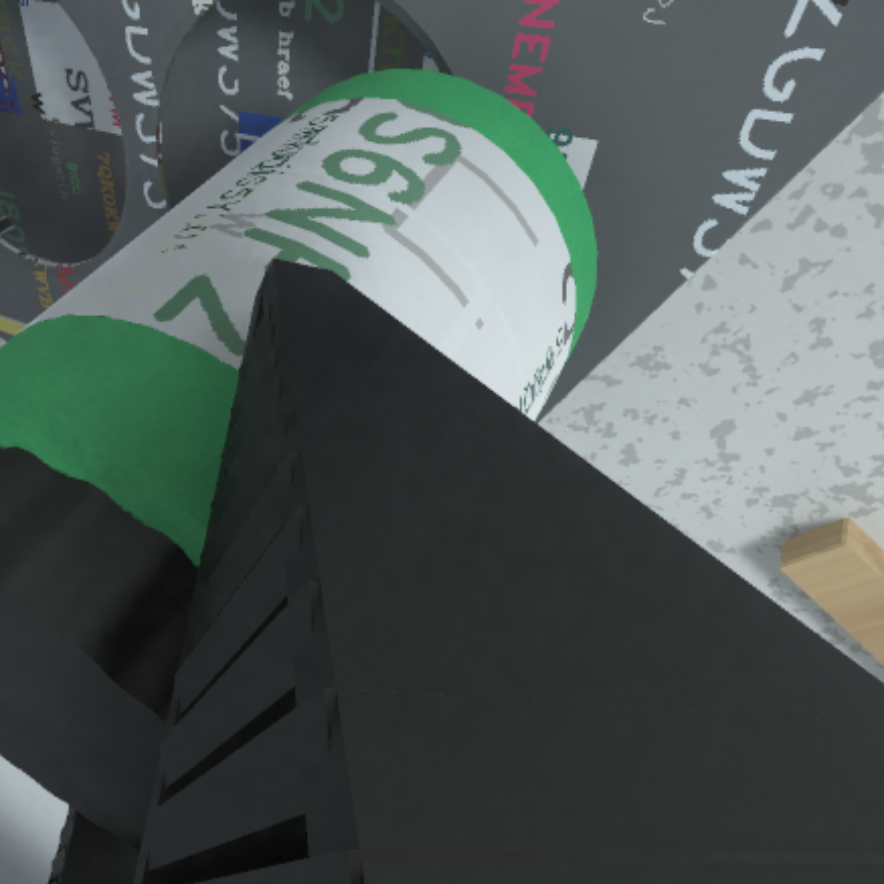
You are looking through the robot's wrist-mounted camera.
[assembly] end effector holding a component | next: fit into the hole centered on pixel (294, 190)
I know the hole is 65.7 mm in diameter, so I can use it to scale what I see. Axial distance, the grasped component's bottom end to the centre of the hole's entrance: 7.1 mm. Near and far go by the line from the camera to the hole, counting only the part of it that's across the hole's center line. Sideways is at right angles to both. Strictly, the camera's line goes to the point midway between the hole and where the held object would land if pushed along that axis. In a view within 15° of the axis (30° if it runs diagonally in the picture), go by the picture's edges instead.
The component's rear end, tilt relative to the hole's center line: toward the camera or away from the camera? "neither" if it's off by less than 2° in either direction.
away
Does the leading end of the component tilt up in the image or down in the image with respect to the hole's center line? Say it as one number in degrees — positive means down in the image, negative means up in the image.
-1
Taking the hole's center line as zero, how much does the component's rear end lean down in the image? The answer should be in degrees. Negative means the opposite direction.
1
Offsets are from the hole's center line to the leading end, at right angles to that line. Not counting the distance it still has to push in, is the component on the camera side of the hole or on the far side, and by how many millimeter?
On the camera side, 12.6 mm.
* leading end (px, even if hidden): [407, 265]
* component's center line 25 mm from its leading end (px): [344, 342]
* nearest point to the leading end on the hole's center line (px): [276, 205]
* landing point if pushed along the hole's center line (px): [422, 248]
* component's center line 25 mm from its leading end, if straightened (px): [346, 335]
